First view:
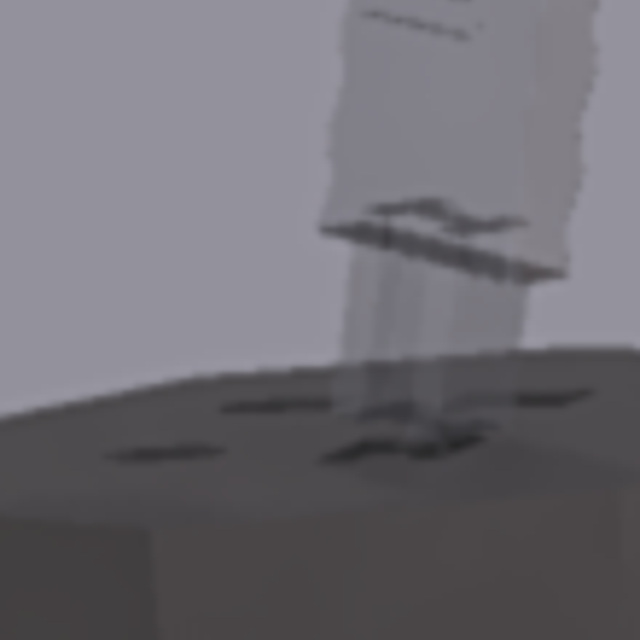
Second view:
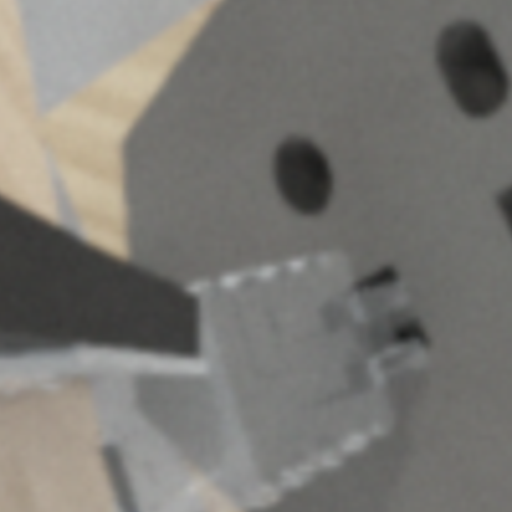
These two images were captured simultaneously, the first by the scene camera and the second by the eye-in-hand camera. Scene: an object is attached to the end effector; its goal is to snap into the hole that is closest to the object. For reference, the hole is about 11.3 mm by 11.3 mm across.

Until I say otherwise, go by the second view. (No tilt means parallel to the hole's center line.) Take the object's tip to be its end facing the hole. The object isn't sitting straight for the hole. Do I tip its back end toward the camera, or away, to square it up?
Away

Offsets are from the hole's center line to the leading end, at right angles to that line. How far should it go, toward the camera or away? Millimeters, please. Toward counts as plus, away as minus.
-2 mm

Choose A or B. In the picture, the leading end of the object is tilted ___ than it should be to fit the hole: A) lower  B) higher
B

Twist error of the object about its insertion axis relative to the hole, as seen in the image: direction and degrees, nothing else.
clockwise 13°

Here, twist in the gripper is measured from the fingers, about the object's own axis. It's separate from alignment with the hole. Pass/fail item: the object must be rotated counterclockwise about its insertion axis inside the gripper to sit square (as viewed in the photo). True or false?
False

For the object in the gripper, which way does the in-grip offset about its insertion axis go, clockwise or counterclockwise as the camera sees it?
counterclockwise
